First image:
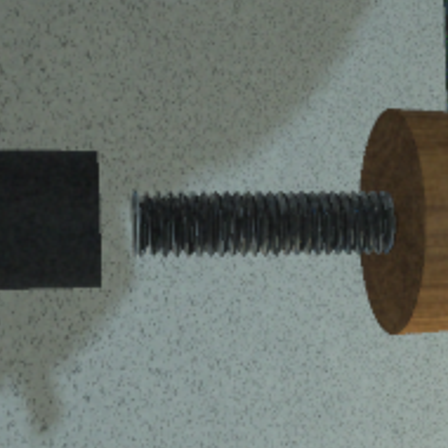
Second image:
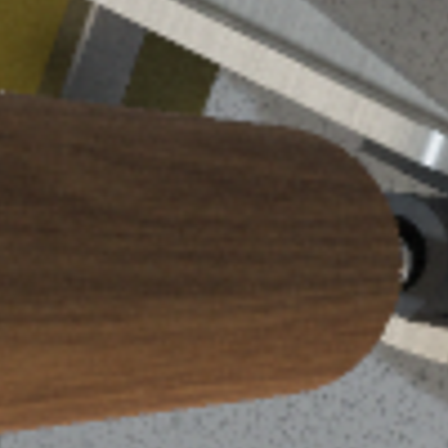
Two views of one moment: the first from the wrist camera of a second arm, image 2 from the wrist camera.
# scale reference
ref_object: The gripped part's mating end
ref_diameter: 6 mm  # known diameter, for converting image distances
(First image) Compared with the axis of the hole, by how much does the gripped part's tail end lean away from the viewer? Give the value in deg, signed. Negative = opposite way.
0
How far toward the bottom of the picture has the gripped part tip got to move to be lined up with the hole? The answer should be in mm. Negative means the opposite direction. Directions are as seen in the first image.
0
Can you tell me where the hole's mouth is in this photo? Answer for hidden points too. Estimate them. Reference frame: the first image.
(99, 219)
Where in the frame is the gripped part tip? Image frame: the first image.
(132, 224)
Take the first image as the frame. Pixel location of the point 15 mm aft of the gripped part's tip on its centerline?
(305, 223)
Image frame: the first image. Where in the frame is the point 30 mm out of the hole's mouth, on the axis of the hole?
(434, 218)
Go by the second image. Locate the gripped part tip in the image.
(380, 260)
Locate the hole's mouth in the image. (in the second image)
(389, 253)
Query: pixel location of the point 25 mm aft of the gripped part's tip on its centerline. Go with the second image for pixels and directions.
(260, 261)
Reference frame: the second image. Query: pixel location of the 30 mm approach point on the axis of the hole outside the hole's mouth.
(244, 254)
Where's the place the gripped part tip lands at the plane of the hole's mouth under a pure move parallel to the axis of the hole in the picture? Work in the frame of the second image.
(391, 260)
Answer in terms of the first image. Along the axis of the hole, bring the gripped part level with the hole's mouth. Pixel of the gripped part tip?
(99, 225)
